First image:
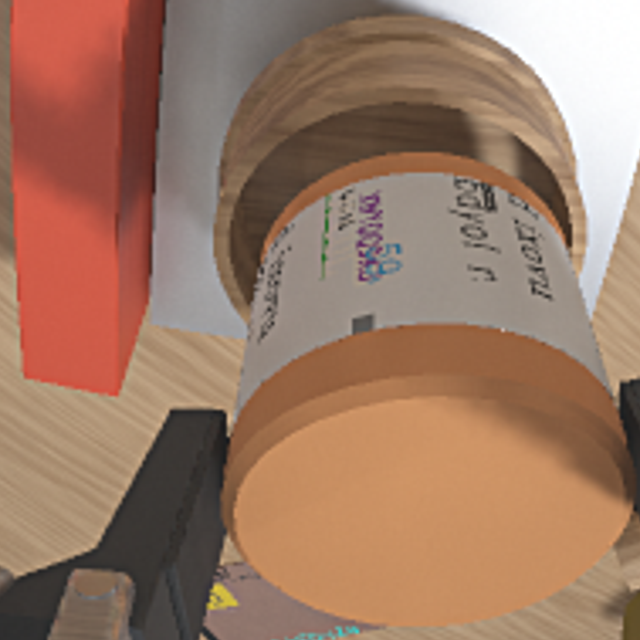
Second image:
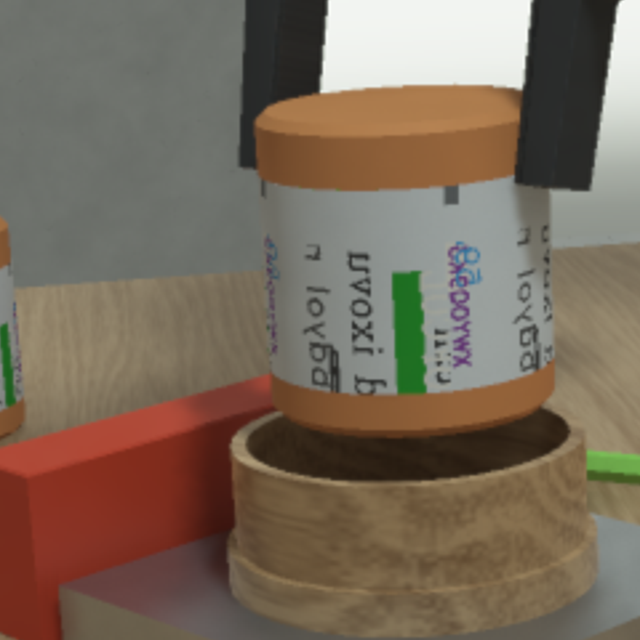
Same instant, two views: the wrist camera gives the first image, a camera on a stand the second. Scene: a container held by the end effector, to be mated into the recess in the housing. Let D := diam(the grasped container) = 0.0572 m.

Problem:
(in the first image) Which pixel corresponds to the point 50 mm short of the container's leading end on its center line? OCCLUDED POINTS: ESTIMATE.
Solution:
x=427, y=474
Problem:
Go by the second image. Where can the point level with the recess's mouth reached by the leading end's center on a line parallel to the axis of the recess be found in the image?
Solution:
x=414, y=436
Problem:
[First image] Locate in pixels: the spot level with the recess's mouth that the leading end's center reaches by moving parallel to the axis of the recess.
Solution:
x=412, y=254
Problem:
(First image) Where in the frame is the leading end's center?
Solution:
x=414, y=277
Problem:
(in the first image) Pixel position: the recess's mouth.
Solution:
x=401, y=253
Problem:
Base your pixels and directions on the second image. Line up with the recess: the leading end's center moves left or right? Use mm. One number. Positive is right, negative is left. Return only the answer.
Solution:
-1.5
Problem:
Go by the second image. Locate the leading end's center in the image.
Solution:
x=413, y=401
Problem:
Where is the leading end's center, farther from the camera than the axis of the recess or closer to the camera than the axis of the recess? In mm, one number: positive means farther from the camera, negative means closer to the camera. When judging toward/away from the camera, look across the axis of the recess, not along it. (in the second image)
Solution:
-1.7
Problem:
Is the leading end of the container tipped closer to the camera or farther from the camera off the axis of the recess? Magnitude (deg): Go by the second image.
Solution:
0°
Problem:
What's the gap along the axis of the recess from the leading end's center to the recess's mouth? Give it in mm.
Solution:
7.5 mm
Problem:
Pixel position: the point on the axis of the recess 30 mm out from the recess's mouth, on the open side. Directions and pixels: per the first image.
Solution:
x=405, y=354
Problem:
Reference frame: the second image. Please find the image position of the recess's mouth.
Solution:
x=407, y=434
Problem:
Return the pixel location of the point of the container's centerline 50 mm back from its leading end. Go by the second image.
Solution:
x=402, y=157
